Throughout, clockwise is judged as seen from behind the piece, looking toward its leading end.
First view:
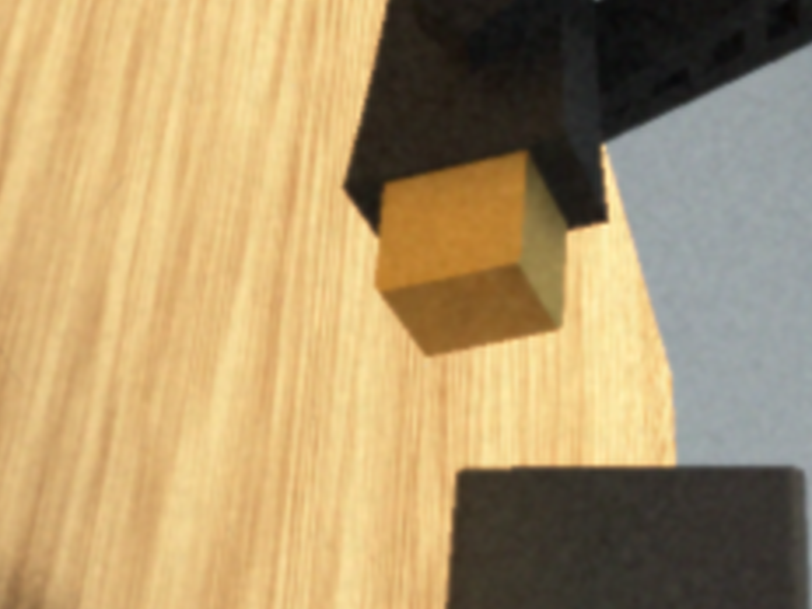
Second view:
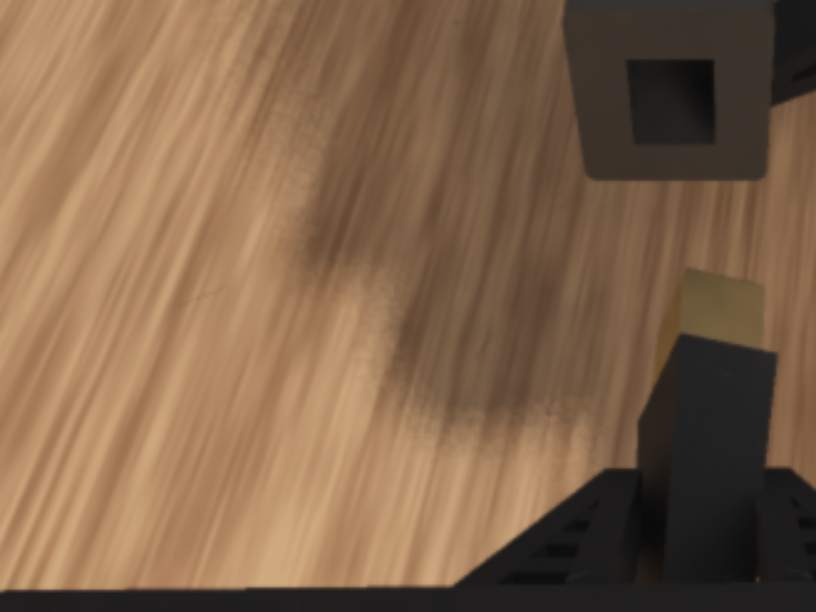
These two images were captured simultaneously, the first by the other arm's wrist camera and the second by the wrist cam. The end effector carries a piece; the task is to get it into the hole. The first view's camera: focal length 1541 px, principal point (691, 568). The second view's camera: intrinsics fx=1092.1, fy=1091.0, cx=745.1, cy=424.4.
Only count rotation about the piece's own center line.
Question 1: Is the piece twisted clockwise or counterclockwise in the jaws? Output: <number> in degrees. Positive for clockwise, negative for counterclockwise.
16
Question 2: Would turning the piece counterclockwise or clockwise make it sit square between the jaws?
counterclockwise
